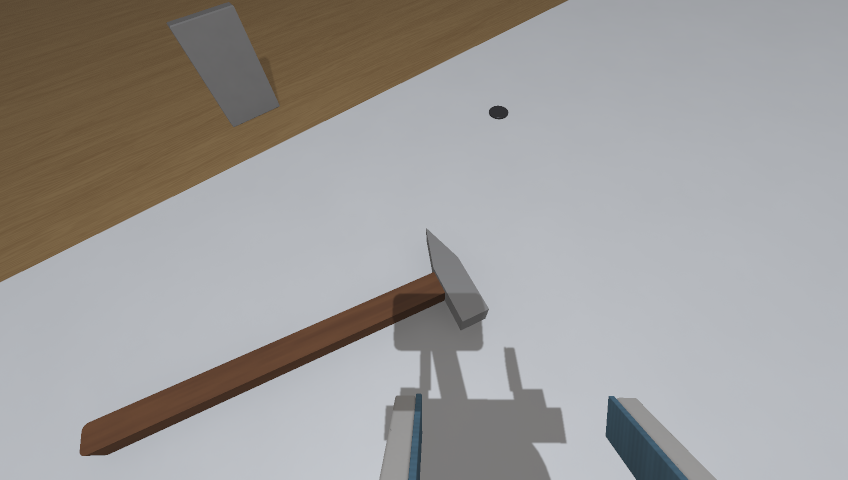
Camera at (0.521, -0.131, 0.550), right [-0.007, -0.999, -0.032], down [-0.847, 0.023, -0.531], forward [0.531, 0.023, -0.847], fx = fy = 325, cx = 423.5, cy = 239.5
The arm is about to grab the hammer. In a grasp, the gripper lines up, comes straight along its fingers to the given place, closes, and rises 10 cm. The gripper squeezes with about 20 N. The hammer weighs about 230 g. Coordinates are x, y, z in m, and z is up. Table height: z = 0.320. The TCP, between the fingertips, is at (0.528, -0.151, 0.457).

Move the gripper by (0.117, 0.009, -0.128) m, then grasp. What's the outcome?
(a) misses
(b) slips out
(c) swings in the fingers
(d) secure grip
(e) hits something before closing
d

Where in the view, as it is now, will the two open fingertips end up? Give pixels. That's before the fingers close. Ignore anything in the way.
(415, 256) and (474, 256)

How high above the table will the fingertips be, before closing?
0.009 m

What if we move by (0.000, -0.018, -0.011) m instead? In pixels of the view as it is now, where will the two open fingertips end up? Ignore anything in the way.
(488, 415) and (655, 417)

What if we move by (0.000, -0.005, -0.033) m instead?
(441, 420) and (578, 422)
